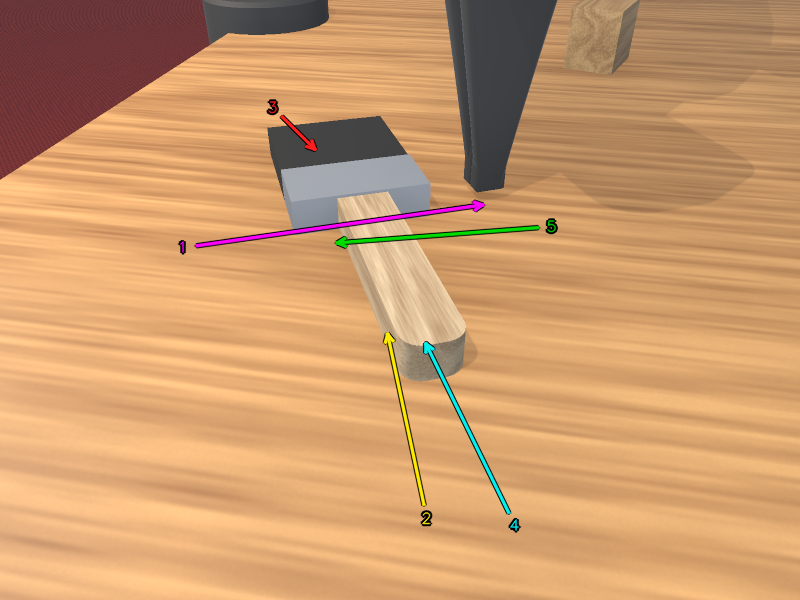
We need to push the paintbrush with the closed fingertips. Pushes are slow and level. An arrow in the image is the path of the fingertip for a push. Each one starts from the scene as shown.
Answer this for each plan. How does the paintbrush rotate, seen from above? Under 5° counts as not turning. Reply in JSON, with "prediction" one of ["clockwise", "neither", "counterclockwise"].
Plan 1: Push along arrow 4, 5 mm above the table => {"prediction": "neither"}
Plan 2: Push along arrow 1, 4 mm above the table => {"prediction": "counterclockwise"}
